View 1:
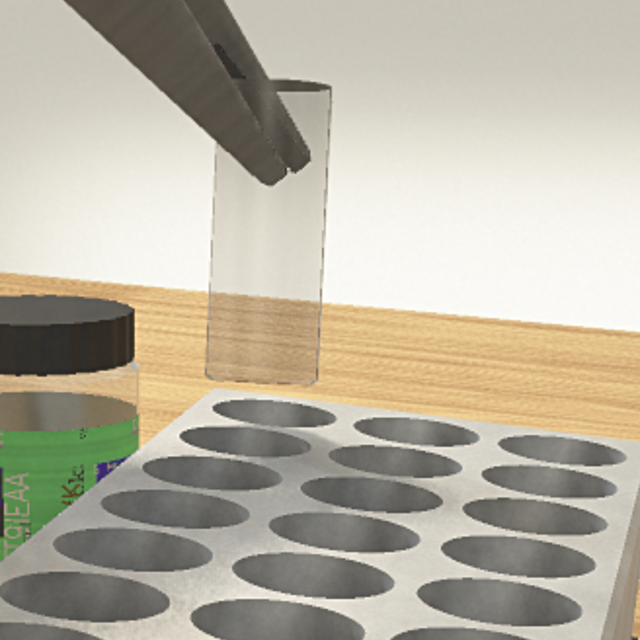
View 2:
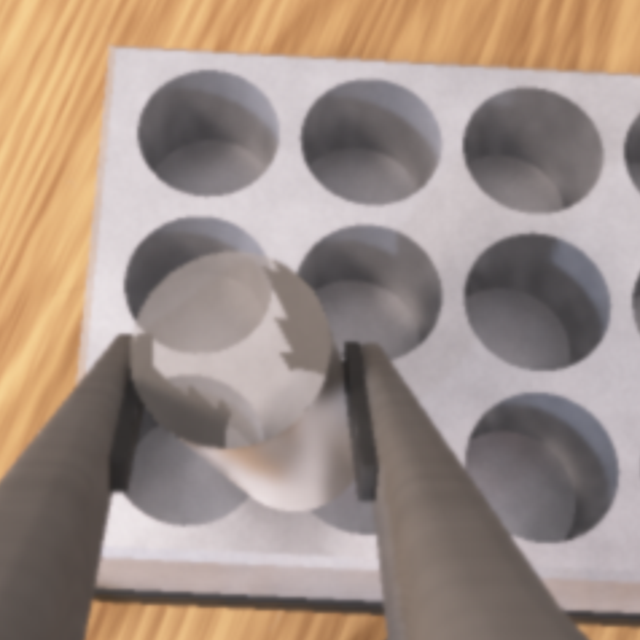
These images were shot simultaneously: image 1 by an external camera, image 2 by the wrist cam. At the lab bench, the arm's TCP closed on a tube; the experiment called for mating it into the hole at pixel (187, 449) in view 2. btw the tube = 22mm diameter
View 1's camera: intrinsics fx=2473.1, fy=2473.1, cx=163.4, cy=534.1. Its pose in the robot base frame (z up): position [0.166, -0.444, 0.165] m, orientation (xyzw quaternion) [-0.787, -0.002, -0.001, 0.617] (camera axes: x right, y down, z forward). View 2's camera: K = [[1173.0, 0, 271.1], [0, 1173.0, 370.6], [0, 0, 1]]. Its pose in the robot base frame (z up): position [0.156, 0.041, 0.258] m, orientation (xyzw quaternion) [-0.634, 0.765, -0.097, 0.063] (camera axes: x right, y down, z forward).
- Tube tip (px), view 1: [261, 382]
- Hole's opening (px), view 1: [274, 413]
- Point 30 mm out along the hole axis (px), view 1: [288, 264]
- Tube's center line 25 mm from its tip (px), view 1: [267, 252]
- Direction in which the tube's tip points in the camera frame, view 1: [-0.04, 1.00, 0.07]
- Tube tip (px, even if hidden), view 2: [296, 440]
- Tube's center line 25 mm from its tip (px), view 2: [272, 408]
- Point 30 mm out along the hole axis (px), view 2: [179, 396]
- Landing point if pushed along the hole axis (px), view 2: [293, 454]
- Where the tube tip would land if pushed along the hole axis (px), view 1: [257, 429]

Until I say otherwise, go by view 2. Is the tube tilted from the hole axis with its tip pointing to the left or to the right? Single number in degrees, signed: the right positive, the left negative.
10

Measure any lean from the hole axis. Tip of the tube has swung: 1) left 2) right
2

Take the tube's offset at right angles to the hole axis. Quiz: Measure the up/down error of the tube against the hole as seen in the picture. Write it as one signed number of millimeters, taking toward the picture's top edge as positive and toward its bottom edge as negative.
-1 mm

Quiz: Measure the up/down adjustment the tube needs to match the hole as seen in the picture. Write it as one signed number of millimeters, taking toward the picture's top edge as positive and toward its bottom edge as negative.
+1 mm

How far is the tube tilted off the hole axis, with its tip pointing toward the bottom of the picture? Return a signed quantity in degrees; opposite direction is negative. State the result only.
-4

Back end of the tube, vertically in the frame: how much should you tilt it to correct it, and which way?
4°, up

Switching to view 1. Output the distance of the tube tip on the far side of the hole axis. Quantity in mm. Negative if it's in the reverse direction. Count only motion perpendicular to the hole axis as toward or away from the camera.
-17

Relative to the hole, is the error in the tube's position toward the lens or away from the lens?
Toward the lens
